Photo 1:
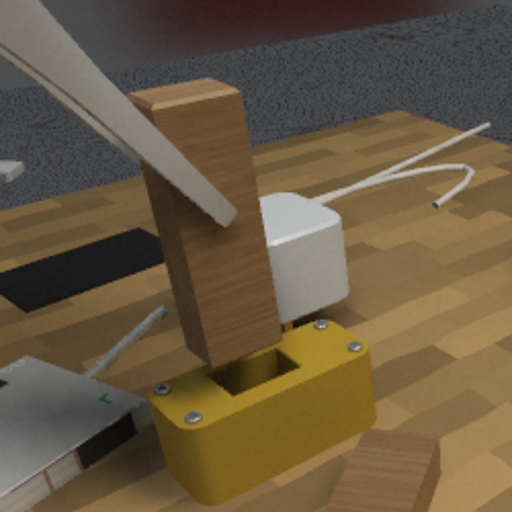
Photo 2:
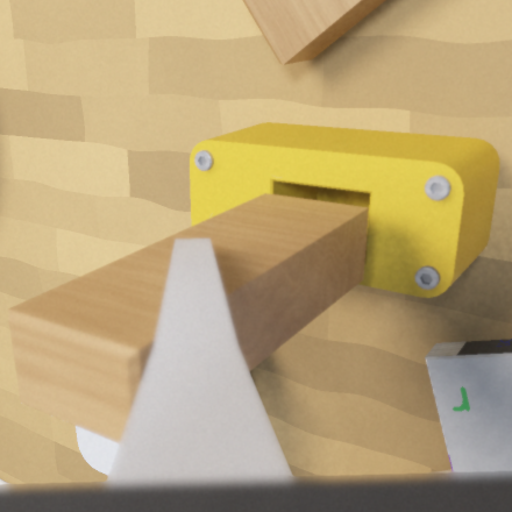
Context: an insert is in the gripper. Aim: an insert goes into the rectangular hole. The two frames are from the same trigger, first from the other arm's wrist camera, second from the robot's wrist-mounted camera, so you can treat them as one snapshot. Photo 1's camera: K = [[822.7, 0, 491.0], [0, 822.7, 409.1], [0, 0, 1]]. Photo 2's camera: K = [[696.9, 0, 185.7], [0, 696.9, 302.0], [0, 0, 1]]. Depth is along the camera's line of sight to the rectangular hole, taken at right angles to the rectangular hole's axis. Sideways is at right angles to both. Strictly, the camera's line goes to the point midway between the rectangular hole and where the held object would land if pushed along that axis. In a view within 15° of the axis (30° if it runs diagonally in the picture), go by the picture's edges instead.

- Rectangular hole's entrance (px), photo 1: (254, 370)
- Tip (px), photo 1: (236, 347)
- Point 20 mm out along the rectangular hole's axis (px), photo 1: (244, 319)
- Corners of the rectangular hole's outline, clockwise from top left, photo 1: (207, 374), (274, 347), (301, 365), (233, 395)
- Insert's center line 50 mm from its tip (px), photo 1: (205, 203)
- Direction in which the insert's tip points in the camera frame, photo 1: [0.00, 0.81, 0.58]
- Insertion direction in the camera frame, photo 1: [0.00, 0.81, 0.58]
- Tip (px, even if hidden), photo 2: (315, 234)
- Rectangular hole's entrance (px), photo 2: (317, 220)
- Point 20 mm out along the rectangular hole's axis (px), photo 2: (279, 242)
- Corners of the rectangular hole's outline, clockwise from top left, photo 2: (272, 181), (369, 193), (364, 262), (270, 244)
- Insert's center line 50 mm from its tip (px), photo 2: (193, 307)
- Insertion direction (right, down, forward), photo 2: [0.58, -0.34, 0.74]
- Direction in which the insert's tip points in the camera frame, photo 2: [0.58, -0.34, 0.74]
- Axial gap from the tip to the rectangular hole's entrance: 11.9 mm
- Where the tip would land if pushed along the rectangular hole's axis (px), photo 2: (336, 221)
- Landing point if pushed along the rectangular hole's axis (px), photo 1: (242, 376)
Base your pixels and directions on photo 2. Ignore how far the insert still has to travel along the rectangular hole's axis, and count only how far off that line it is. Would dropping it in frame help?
No
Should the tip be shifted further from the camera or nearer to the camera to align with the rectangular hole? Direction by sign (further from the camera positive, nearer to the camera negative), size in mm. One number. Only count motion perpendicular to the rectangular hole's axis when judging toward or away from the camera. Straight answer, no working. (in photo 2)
4.6
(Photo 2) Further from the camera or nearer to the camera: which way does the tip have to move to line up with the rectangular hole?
Further
